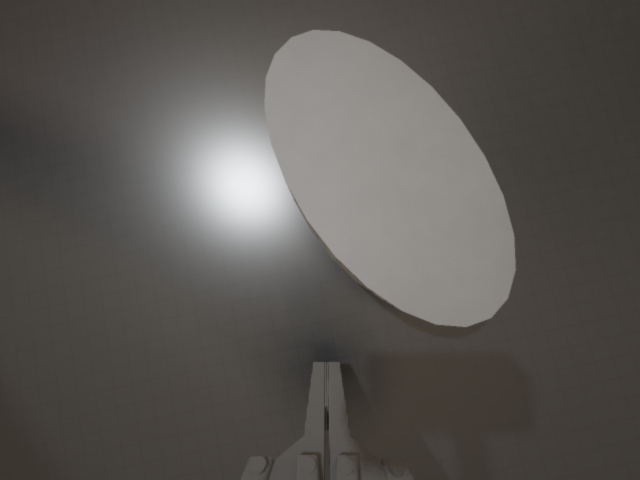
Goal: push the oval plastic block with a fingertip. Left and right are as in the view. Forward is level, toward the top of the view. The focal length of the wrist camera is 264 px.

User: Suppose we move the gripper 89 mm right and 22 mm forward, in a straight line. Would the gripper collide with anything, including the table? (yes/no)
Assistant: no

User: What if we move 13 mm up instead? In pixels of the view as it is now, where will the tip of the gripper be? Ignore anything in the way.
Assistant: (326, 385)
